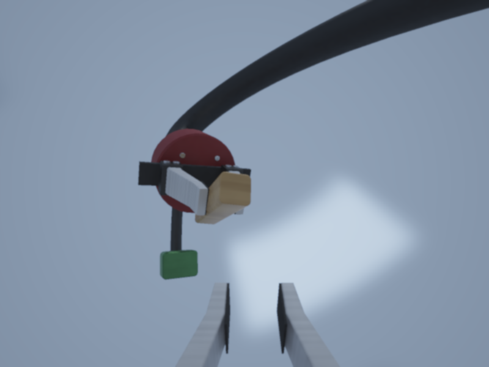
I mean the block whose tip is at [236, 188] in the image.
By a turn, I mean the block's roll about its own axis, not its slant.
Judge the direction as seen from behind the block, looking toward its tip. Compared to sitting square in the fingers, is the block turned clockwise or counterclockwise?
counterclockwise
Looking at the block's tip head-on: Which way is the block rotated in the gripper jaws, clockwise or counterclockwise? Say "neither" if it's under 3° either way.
clockwise
